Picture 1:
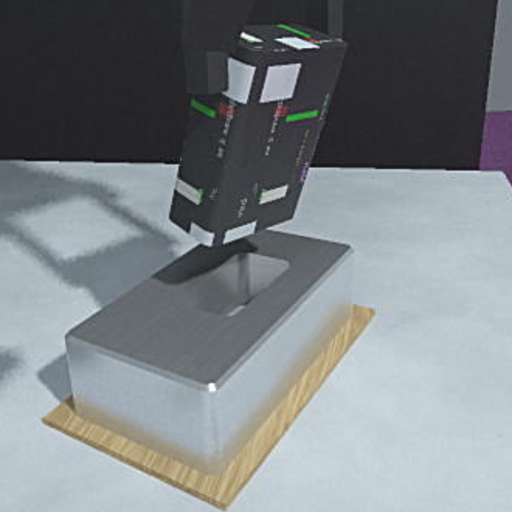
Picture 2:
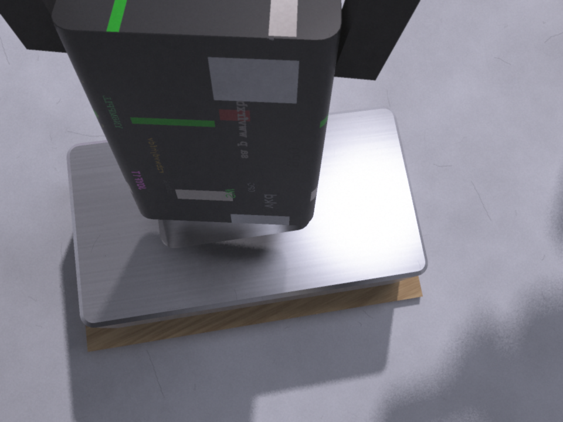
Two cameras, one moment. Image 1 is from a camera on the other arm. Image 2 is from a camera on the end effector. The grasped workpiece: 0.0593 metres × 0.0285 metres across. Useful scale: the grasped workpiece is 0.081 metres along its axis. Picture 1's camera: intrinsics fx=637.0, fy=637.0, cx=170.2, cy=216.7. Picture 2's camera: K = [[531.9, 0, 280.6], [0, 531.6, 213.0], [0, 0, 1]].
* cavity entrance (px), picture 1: [236, 281]
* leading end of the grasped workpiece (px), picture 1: [233, 216]
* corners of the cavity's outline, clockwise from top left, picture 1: [172, 302], [240, 250], [294, 262], [230, 318]
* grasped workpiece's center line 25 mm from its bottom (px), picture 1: [246, 166]
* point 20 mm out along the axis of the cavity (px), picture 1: [234, 241]
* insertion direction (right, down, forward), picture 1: [0.07, 0.93, 0.36]
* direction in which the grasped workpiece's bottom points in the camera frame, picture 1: [-0.17, 0.85, 0.49]
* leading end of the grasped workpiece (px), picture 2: [228, 186]
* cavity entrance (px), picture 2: [233, 202]
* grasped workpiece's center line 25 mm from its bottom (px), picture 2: [222, 143]
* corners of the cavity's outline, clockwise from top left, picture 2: [153, 177], [300, 158], [312, 228], [161, 250]
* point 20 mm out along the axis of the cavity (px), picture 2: [232, 190]
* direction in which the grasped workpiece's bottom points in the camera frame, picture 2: [-0.02, 0.47, 0.88]
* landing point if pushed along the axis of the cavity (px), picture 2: [229, 206]
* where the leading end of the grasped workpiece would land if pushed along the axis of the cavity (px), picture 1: [235, 279]

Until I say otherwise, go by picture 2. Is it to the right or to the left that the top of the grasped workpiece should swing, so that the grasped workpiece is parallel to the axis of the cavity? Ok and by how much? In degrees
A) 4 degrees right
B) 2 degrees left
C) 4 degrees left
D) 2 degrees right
A

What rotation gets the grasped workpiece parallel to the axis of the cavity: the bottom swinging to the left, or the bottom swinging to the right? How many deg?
4 degrees left

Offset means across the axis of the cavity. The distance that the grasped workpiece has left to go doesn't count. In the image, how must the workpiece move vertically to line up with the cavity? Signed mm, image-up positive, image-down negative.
+2 mm

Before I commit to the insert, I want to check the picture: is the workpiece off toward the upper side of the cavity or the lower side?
It's off toward the lower side in the picture.

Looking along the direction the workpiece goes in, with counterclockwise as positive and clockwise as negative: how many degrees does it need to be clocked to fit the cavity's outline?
12°

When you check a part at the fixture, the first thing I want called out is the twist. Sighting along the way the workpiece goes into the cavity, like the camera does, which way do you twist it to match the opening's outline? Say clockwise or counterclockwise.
counterclockwise

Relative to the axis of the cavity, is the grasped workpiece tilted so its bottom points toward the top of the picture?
no

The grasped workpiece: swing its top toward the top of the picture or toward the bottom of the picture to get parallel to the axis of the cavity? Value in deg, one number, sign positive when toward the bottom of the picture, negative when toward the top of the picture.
16

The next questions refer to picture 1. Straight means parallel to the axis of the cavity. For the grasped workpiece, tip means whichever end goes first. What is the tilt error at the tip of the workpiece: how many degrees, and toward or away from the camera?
8° away from the camera
